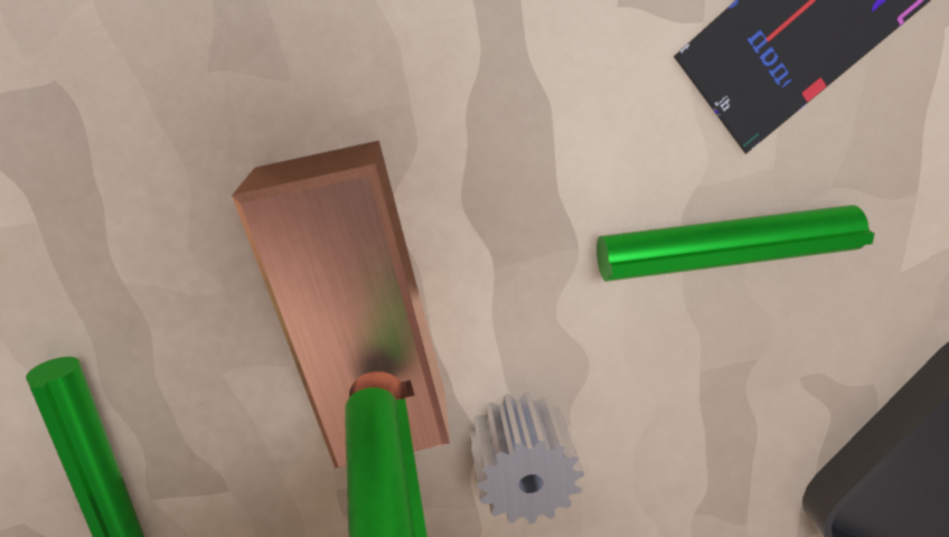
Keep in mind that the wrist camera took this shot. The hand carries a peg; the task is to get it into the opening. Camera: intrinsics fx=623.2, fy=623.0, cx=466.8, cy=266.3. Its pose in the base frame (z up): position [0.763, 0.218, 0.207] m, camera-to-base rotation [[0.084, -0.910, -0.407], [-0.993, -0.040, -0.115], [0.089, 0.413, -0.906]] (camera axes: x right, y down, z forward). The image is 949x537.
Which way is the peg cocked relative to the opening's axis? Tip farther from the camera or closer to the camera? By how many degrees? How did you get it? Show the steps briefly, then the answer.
If it were straight, the peg would be seen about 37° from end-on
It's seen about 42° from end-on
Its tail end leans 42 - 37 = 5° farther from the camera, so its tip points closer to the camera
Final answer: 5° closer
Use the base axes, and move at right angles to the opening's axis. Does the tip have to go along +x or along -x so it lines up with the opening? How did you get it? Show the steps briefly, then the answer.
Move right ≈ 1.3 mm, along [-0.04, -1.00, 0.00]
Move farther from the camera ≈ 2.5 mm, along [-1.00, 0.04, 0.00]
x: 1.3 × -0.04 + 2.5 × -1.0 = -2.6 mm
Final answer: -x
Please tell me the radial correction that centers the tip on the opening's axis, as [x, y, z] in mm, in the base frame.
[-2.5, -1.2, 0.0]
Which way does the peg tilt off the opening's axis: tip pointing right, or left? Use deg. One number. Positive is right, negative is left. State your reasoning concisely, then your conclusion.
Tip at (371, 408)
30 mm back along its center line: (380, 513)
If it were straight, that would be at (363, 505)
The difference has a component of 17.7 px right
At about 5.25 px/mm, that's 17.7 / 5.25 = 3.4 mm
Its tail end leans asin(3.4 / 30) = 7° that way, so its tip points left
Final answer: -7
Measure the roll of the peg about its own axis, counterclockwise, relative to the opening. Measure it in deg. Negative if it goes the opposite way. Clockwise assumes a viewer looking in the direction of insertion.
-11
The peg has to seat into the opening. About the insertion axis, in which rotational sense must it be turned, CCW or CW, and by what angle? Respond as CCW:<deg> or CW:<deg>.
CCW:11
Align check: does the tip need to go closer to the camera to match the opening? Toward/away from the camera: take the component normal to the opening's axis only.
No
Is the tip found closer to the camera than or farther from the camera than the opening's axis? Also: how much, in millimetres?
2.5 mm closer
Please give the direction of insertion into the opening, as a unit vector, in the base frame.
[0.00, 0.00, -1.00]
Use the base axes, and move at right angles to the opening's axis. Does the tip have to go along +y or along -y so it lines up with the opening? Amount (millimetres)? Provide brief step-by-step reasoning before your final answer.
Move right ≈ 1.3 mm, along [-0.04, -1.00, 0.00]
Move farther from the camera ≈ 2.5 mm, along [-1.00, 0.04, 0.00]
y: 1.3 × -1.0 + 2.5 × 0.04 = -1.2 mm
Final answer: 1.2 mm -y
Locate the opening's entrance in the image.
(377, 395)
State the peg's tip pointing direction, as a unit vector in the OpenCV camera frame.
[-0.19, -0.48, 0.85]
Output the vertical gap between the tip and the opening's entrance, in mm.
8.5
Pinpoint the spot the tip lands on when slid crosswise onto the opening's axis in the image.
(376, 417)
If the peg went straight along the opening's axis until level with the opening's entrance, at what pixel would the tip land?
(372, 386)
